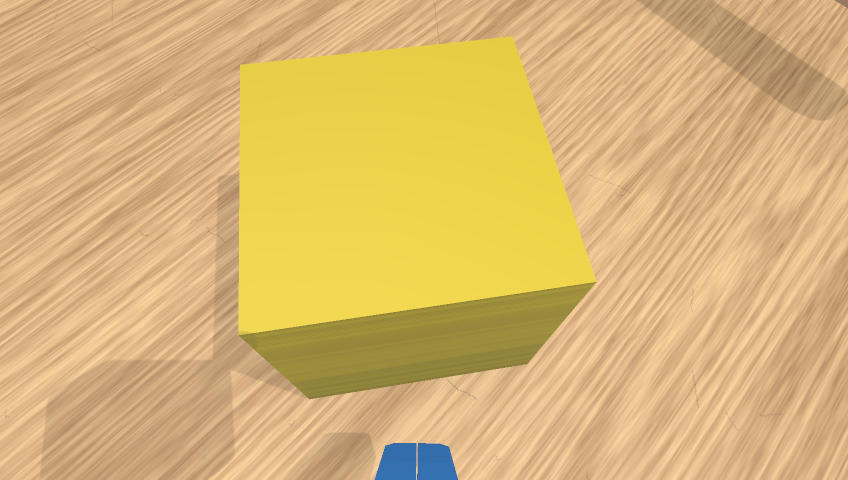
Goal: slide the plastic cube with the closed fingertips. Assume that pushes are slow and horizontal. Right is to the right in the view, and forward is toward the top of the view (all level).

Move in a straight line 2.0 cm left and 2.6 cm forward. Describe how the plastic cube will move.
It slides, and turns clockwise by about 15° (seen from above).

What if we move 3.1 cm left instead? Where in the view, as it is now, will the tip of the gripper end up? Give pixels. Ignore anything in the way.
[238, 455]

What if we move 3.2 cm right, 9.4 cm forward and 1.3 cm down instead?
[532, 99]

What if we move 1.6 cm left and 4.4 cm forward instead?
[342, 235]

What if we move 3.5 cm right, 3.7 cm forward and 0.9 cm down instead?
[570, 279]

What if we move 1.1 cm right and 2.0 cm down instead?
[467, 462]

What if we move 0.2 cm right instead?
[430, 455]
